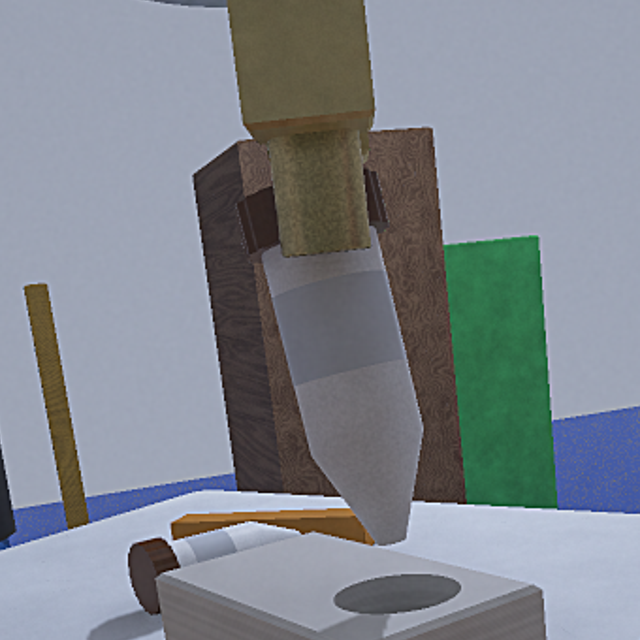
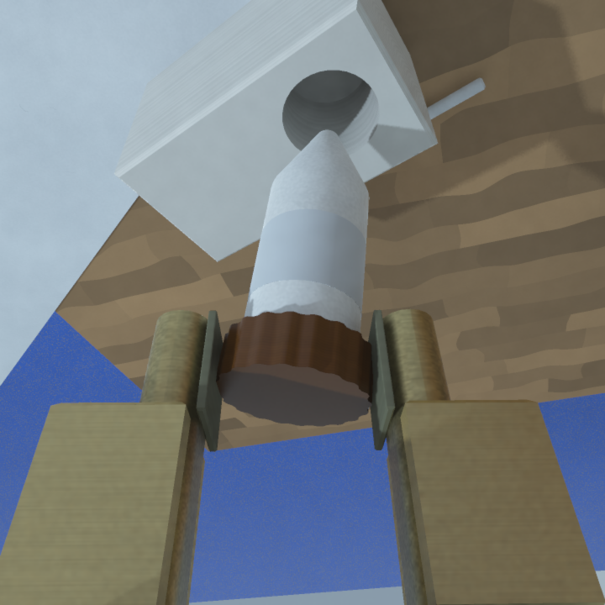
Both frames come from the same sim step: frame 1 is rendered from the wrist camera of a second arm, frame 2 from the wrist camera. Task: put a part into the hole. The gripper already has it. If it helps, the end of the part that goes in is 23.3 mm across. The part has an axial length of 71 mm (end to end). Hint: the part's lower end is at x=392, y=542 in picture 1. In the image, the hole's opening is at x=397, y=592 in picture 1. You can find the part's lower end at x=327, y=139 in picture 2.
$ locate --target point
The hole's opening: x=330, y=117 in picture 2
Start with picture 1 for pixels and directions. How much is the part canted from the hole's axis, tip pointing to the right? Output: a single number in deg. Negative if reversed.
8
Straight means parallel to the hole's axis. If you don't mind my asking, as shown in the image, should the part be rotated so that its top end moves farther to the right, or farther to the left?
Its top end should move 8° farther to the right.
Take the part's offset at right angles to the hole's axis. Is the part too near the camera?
No
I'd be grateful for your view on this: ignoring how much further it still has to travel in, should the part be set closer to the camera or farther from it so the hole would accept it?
closer
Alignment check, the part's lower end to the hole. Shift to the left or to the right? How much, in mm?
0.1 mm left
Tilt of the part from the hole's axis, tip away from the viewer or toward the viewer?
Toward
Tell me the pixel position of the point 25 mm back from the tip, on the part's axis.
x=362, y=422
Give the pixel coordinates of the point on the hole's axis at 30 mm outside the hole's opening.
x=381, y=448
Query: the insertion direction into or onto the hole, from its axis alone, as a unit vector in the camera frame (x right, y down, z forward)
[0.11, 0.97, 0.23]
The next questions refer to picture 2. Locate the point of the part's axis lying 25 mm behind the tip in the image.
x=317, y=211
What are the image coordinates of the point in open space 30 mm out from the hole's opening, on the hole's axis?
x=336, y=187
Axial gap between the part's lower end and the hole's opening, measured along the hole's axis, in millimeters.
10.4 mm
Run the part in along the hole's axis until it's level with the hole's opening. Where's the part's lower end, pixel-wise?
x=326, y=117
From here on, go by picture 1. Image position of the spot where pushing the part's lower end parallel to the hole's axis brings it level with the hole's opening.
x=397, y=591
